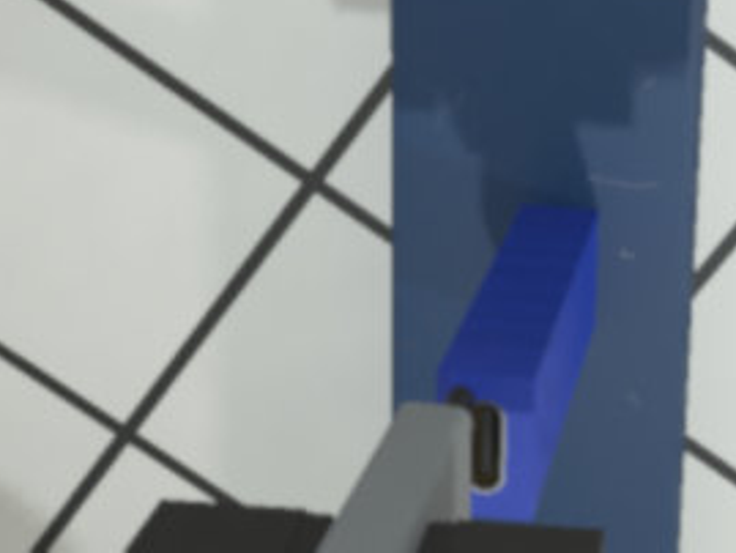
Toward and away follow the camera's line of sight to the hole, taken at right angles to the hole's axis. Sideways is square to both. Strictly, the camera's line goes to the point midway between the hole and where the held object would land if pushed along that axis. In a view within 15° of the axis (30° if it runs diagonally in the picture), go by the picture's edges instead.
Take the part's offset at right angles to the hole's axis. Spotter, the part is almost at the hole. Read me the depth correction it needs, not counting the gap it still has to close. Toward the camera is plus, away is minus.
-2.2 mm

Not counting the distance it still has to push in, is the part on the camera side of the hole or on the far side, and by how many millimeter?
On the camera side, 2.2 mm.

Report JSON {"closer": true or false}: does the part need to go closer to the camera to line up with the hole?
{"closer": false}

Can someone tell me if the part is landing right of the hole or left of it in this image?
It's landing left of it.

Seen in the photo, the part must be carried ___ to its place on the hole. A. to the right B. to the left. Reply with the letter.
A

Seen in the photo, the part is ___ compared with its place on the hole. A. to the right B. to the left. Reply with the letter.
B
